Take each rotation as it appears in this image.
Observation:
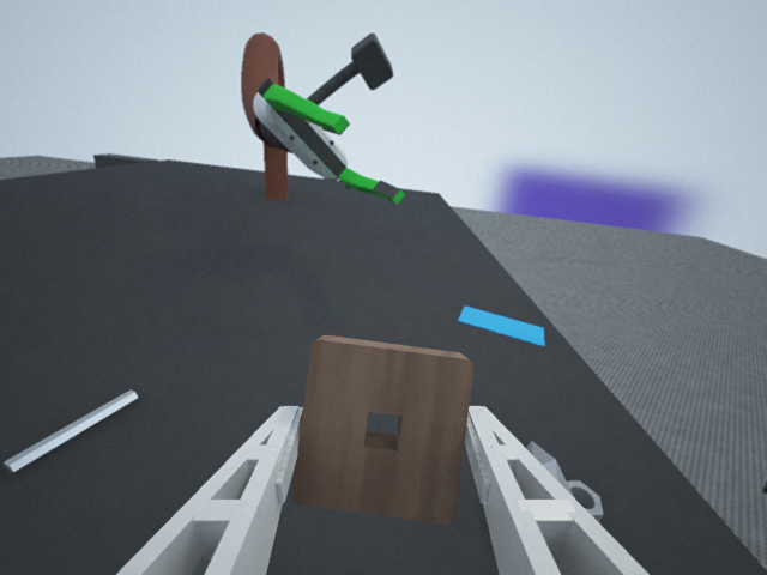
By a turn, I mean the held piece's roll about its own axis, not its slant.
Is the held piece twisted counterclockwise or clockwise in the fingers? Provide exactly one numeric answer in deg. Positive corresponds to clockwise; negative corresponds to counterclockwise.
8
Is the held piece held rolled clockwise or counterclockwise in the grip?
clockwise
